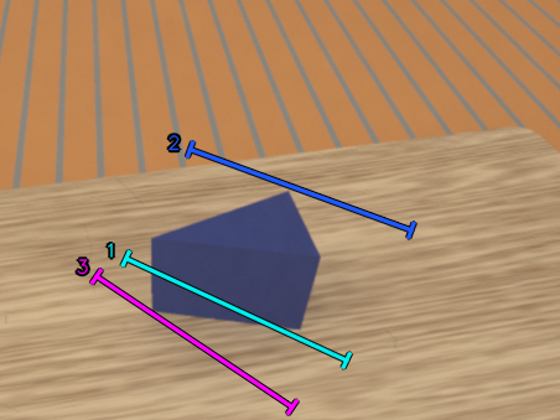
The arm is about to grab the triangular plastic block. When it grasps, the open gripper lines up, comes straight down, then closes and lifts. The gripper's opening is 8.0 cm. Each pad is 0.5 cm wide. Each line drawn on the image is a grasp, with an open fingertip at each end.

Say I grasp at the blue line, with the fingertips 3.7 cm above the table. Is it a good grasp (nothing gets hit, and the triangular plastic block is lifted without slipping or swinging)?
No
